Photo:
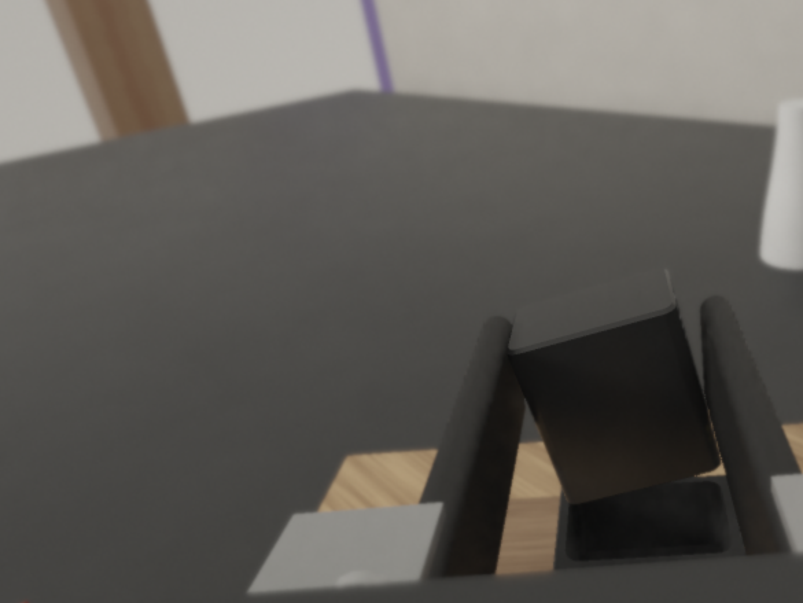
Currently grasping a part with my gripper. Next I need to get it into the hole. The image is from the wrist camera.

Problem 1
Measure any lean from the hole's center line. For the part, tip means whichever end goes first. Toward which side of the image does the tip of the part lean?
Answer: Right
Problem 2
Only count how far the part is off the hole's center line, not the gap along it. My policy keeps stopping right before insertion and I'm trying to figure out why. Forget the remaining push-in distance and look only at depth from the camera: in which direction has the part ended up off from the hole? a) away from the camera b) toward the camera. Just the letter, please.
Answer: a
